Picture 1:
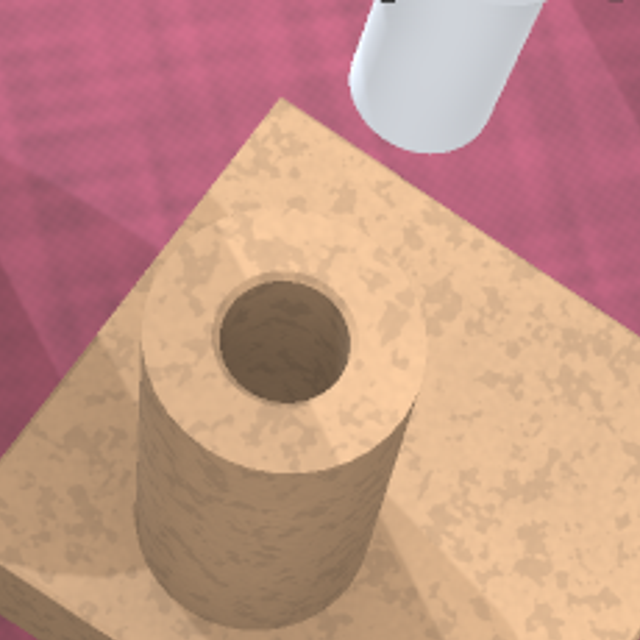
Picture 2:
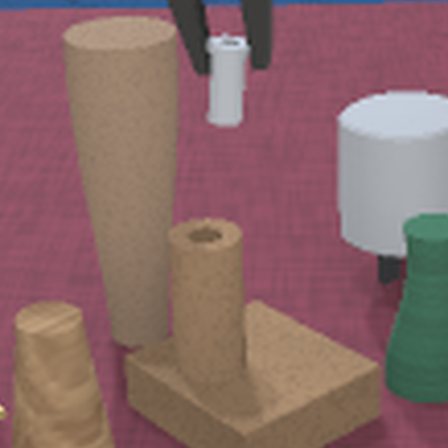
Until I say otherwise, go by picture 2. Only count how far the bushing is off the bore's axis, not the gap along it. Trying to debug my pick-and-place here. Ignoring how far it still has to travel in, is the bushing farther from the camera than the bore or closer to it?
Farther

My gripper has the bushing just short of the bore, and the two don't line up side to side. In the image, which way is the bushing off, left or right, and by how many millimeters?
Right, 6.5 mm

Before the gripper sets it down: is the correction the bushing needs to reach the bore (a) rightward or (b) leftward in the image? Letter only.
b

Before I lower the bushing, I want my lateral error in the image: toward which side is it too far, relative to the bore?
The right.

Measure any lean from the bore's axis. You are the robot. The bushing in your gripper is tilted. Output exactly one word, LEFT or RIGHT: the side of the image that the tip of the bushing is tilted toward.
LEFT

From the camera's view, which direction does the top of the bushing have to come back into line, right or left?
Left

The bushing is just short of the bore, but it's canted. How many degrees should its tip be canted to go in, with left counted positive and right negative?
-6°
